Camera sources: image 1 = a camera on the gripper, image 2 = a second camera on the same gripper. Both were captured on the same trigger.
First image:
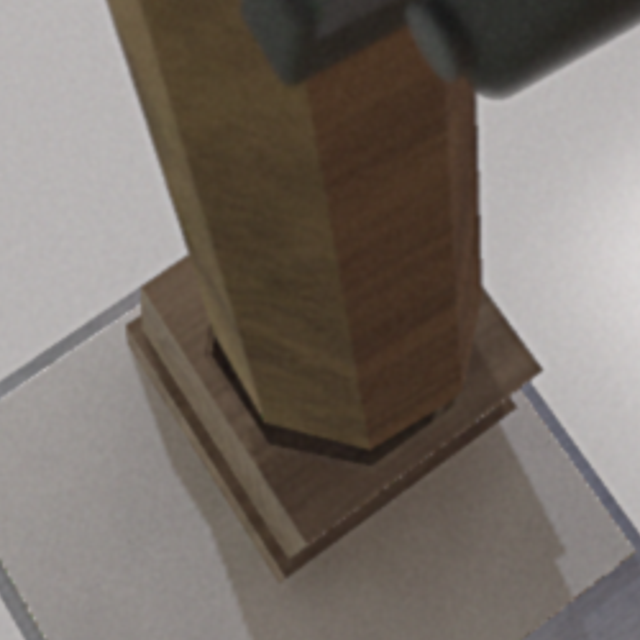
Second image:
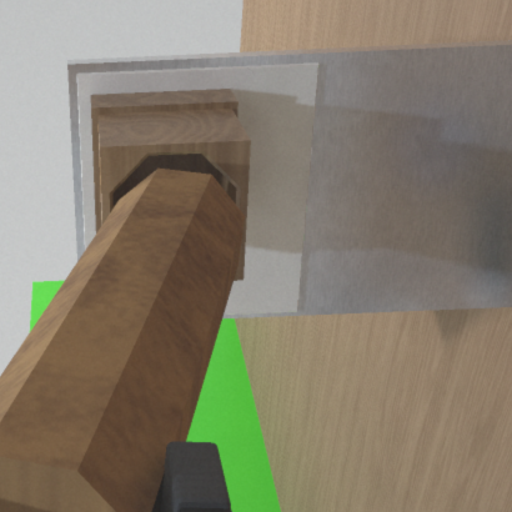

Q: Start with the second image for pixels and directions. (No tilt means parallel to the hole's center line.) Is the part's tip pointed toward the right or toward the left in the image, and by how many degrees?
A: Toward the right, 14.6°
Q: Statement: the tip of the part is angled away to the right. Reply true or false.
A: true
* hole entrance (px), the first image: (340, 327)
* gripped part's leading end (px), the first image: (347, 312)
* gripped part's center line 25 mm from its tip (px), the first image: (334, 237)
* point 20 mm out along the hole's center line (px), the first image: (353, 303)
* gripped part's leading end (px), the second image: (178, 232)
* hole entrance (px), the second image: (174, 216)
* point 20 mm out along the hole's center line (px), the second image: (181, 241)
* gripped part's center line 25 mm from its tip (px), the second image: (162, 268)
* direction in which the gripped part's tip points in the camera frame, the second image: [0.25, -0.52, 0.82]
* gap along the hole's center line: 13 mm
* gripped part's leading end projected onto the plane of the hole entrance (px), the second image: (174, 216)
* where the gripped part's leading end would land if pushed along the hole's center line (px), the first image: (339, 328)
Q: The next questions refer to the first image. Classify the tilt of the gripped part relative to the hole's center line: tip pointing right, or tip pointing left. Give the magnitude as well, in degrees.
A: 8.5° right
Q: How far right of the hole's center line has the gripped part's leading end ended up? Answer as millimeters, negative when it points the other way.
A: 0
